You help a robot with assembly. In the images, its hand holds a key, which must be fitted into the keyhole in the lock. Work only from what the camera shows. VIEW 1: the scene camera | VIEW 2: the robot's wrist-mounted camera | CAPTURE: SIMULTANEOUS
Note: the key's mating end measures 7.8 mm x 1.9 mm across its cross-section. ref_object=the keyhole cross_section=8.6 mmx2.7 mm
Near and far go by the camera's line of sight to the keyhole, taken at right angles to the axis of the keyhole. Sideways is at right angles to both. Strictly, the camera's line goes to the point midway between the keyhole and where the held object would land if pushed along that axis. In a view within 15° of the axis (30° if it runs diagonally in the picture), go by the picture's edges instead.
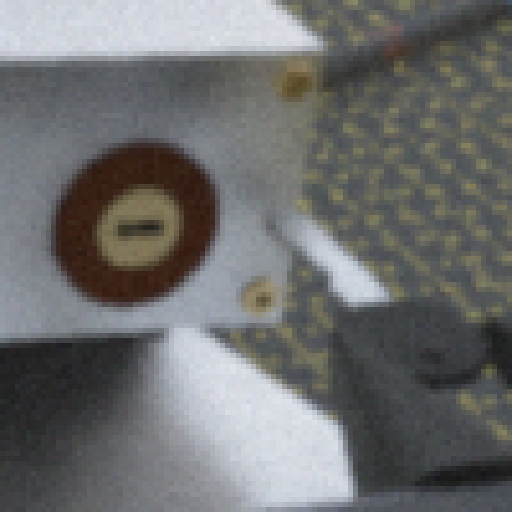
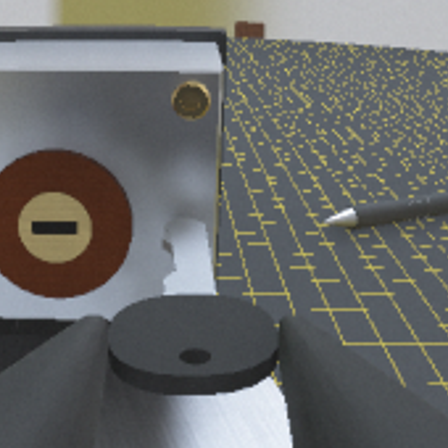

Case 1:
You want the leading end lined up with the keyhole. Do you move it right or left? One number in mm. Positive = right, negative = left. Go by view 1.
-17.5

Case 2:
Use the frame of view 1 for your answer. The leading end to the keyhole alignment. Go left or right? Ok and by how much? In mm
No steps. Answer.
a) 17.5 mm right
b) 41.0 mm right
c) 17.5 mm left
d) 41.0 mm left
c

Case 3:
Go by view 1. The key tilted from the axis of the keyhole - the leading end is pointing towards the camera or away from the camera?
towards

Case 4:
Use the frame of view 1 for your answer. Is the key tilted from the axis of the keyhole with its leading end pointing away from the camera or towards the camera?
towards

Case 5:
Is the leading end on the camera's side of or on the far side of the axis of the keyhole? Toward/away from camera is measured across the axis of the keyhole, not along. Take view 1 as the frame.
far side

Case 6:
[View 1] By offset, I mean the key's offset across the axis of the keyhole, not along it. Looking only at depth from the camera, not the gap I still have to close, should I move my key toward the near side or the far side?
Toward the near side.
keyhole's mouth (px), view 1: (139, 228)
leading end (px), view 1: (273, 213)
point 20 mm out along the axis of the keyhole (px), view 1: (189, 284)
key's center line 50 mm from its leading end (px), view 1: (429, 363)
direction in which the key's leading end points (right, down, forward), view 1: [-0.38, -0.39, 0.84]
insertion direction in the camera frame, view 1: [-0.34, -0.37, 0.87]
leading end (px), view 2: (182, 222)
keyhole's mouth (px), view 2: (54, 227)
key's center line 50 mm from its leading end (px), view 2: (194, 363)
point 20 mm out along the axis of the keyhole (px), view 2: (35, 269)
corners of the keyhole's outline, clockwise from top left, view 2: (31, 220), (77, 221), (77, 235), (32, 234)
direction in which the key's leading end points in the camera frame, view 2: [-0.04, -0.47, 0.88]
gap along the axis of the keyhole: 0.2 mm
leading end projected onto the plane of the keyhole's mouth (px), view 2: (182, 222)
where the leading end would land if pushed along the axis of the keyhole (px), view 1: (272, 212)
